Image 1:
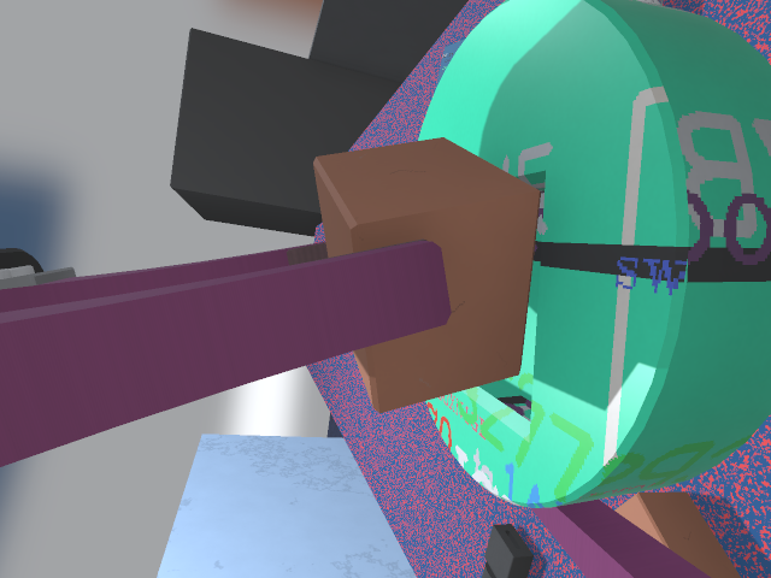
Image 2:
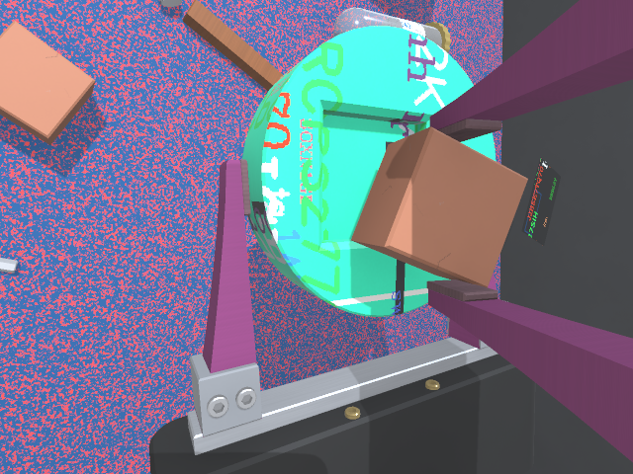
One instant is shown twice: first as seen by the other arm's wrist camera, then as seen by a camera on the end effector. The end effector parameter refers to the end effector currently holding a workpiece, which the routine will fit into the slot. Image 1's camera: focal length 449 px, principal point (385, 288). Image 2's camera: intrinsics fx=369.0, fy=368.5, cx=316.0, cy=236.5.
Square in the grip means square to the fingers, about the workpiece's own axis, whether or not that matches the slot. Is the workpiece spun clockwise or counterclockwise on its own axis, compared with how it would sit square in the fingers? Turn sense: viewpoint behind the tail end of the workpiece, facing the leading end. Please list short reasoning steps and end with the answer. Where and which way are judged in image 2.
Across its leading end, its midline runs from (394, 255) to (428, 168)
Square in the fingers, that would run from (411, 258) to (411, 164)
So it's rolled about 23° clockwise
So: clockwise
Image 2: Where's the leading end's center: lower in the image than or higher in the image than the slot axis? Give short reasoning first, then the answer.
Leading end at (411, 211), slot at (380, 179)
Gap along the axis ≈ 3.6 mm
Pushed straight in, it lands at (403, 211)
Its miss has a component of 32.1 px down in the image
Scale that way ≈ 3.27 px/mm
Offset = 32.1 / 3.27 = 9.8 mm
So: lower
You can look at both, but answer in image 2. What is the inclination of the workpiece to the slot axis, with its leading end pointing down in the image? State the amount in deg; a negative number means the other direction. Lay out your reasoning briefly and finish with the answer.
Leading end at (411, 211)
20 mm back along its center line: (450, 211)
If it were straight, that would be at (463, 215)
The difference has a component of 4.2 px up in the image
At about 3.93 px/mm, that's 4.2 / 3.93 = 1.1 mm
Its tail end leans asin(1.1 / 20) = 3° that way, so its leading end points down in the image
So: 3
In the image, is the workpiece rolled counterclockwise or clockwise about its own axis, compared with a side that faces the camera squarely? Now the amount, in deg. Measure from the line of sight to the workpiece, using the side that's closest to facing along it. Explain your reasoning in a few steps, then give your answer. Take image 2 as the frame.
Across its leading end, its midline runs from (394, 255) to (428, 168)
Square to the camera, that would run from (411, 258) to (411, 164)
So it's rolled about 23° clockwise
So: clockwise, 23°
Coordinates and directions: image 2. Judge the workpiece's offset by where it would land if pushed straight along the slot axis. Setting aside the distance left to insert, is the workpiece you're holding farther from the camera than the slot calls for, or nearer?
Farther
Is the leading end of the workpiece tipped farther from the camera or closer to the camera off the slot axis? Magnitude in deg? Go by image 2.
farther, 12°
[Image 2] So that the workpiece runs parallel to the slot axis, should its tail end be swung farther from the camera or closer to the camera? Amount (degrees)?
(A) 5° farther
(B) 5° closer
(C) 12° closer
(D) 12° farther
D
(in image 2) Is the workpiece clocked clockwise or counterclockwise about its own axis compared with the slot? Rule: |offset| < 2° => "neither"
clockwise
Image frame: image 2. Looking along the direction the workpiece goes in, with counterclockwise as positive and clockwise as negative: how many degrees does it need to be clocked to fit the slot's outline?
23°
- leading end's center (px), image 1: (483, 248)
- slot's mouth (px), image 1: (472, 293)
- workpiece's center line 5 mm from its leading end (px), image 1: (455, 254)
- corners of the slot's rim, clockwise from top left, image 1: (438, 201), (536, 185), (522, 425), (432, 360)
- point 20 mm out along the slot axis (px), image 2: (428, 176)
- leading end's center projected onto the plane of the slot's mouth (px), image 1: (502, 248)
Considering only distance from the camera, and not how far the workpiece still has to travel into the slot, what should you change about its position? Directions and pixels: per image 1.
Move it farther from the camera
